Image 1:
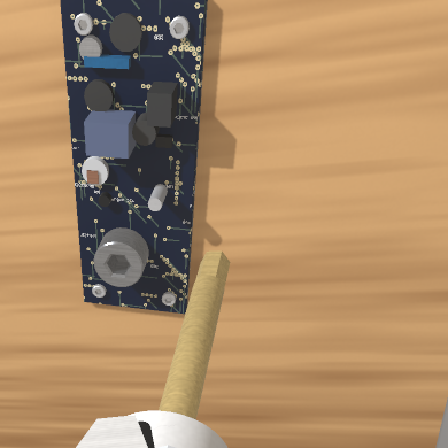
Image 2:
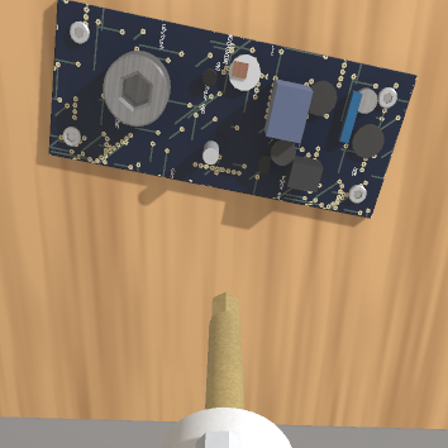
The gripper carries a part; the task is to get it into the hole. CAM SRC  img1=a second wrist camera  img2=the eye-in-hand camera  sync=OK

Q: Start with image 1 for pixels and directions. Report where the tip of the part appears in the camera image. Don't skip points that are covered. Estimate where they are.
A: [215, 261]
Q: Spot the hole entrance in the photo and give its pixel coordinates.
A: [117, 266]
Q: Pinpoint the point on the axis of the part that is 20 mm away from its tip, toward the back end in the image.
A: [201, 319]
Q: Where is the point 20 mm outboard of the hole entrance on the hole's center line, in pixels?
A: [100, 306]
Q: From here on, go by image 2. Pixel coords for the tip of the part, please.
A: [225, 305]
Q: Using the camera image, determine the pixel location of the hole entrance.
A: [135, 91]
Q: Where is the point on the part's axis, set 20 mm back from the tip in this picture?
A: [224, 350]
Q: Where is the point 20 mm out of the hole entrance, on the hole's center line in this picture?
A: [124, 106]
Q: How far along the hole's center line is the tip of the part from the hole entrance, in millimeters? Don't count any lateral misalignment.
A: 36.4 mm
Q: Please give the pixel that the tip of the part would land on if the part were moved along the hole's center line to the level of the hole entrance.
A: [225, 245]
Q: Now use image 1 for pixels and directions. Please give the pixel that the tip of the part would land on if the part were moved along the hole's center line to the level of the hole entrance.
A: [235, 182]
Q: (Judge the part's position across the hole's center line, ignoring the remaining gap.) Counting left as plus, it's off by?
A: -21.6 mm
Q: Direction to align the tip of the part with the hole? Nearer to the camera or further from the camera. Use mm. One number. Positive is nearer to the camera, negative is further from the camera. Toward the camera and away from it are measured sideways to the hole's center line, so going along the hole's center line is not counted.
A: -34.0
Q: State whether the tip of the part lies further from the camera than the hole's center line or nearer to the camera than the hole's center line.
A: Nearer
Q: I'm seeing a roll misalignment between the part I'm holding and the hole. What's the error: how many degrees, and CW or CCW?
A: 9° CCW
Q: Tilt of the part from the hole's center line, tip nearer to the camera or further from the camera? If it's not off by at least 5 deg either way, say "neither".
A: neither
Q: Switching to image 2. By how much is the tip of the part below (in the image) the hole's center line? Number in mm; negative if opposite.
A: 34.6
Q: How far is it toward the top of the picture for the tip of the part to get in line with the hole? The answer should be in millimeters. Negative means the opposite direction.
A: 34.6
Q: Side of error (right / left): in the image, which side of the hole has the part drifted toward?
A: Right
